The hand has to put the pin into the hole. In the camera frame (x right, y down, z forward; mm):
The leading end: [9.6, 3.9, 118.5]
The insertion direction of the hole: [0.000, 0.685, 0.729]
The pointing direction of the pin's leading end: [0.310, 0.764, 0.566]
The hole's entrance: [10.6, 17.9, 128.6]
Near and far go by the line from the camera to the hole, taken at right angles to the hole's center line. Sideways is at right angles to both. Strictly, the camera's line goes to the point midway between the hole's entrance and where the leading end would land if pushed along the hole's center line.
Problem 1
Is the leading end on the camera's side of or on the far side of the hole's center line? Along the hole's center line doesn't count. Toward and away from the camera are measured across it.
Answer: Far side

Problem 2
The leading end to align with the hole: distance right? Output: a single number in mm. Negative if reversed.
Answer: 1.4

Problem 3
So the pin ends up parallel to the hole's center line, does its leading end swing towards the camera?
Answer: No

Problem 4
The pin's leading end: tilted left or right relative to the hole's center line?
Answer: Right
